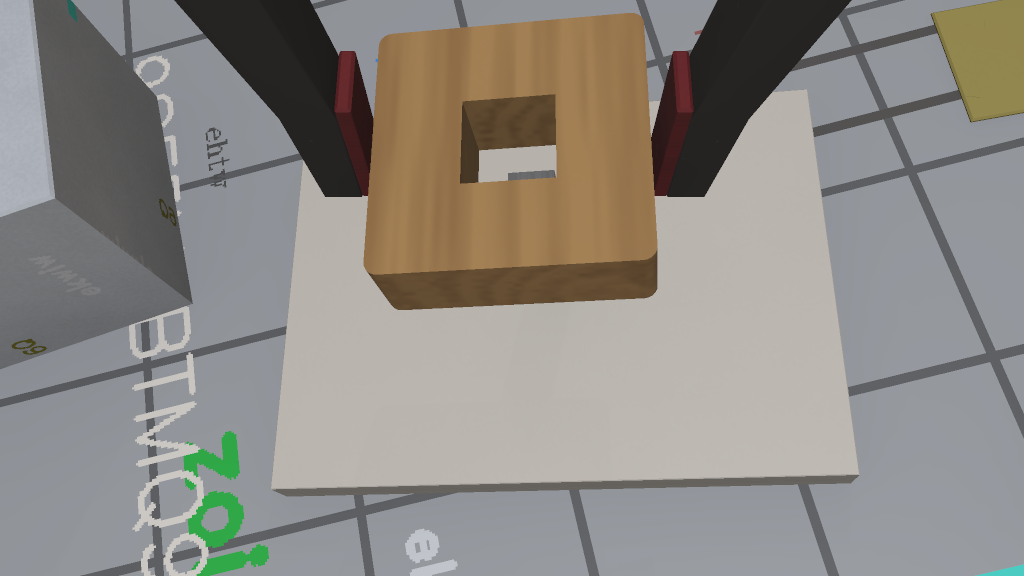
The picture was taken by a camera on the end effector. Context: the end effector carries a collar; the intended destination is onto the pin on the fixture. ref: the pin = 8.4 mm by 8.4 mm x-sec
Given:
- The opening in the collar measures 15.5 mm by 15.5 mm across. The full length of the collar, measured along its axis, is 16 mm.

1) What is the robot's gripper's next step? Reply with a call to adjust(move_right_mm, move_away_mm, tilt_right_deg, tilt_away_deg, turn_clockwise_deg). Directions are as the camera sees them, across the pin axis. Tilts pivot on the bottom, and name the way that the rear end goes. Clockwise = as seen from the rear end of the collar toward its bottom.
adjust(1.3, -0.9, 0, -1, 0)
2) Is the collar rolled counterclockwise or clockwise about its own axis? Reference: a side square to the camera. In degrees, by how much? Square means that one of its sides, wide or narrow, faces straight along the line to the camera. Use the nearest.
clockwise, 14 deg
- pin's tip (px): [531, 192]
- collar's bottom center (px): [521, 185]
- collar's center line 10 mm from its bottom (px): [513, 156]
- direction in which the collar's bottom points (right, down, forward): [0.14, 0.38, 0.92]
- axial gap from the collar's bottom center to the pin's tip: 2 mm
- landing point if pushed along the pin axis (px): [522, 189]
